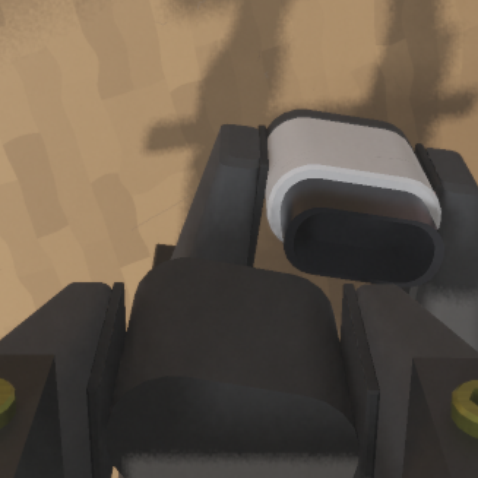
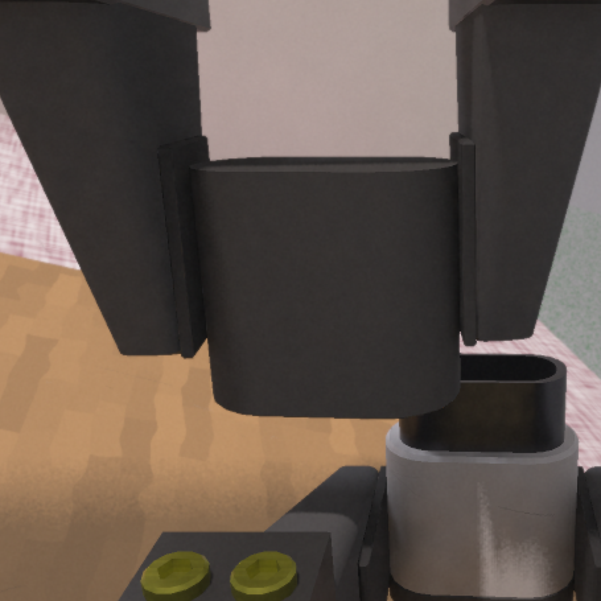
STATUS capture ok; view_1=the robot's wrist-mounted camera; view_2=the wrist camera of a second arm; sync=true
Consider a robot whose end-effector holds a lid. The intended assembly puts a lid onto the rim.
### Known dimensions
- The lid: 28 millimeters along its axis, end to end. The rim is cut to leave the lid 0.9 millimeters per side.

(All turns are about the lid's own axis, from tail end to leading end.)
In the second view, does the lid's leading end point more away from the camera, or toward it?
away
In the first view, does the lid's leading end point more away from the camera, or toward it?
away
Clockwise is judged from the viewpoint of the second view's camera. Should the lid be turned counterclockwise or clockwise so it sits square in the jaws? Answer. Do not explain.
counterclockwise
